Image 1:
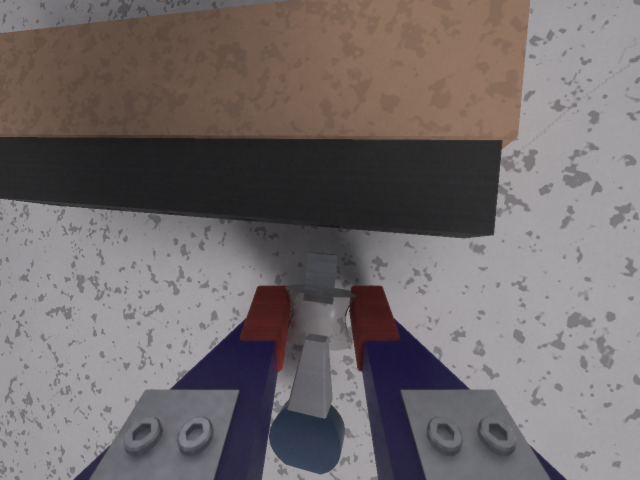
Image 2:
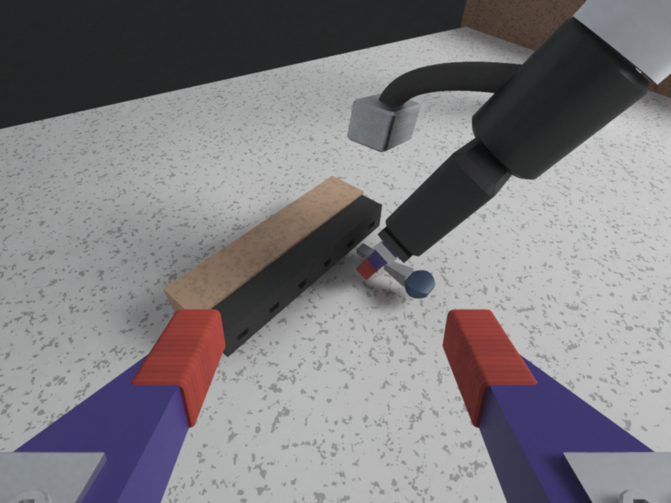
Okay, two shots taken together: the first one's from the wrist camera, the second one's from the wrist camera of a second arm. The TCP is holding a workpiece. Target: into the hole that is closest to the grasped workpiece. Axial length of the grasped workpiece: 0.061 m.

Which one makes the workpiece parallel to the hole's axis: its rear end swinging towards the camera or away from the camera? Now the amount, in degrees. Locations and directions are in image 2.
away, 0.3°
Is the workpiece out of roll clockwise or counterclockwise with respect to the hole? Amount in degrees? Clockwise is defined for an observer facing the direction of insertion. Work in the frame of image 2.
0.0°
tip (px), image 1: [324, 253]
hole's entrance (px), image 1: [327, 225]
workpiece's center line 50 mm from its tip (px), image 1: [308, 426]
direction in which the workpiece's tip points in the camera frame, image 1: [0.09, -1.00, 0.01]
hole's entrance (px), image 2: [350, 243]
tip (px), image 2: [359, 248]
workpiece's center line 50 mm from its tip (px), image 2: [417, 282]
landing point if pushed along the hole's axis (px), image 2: [350, 243]
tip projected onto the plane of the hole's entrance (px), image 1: [327, 225]
